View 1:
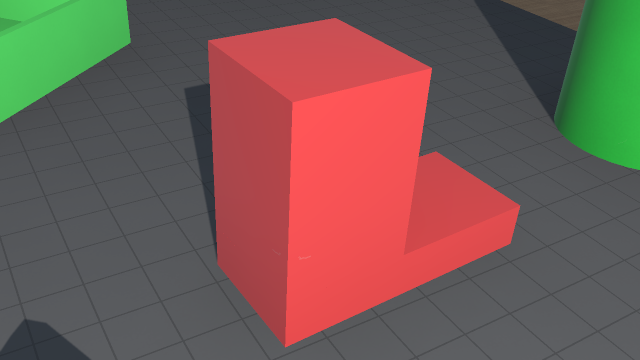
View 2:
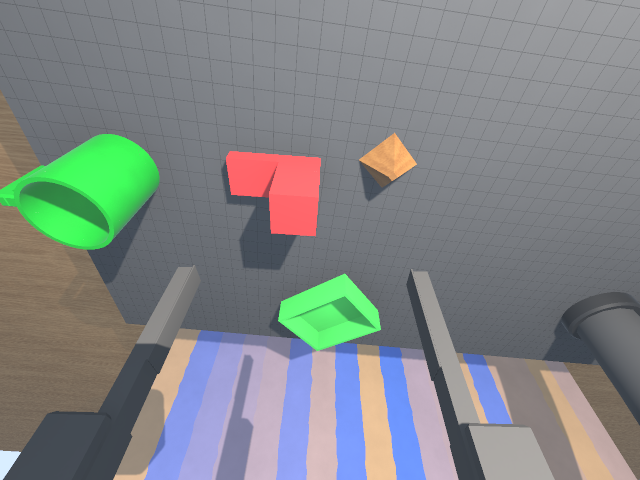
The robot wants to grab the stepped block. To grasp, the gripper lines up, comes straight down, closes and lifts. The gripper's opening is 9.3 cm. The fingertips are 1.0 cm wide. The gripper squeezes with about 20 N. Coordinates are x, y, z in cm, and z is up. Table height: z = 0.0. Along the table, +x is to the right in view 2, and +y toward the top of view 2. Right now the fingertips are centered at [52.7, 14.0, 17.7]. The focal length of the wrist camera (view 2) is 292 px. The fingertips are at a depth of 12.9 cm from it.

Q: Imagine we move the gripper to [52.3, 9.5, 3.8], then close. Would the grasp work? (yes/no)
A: yes

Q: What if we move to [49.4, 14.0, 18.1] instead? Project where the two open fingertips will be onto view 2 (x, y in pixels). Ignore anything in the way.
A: [120, 278] and [333, 282]

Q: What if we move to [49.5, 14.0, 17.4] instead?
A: [131, 266] and [335, 270]
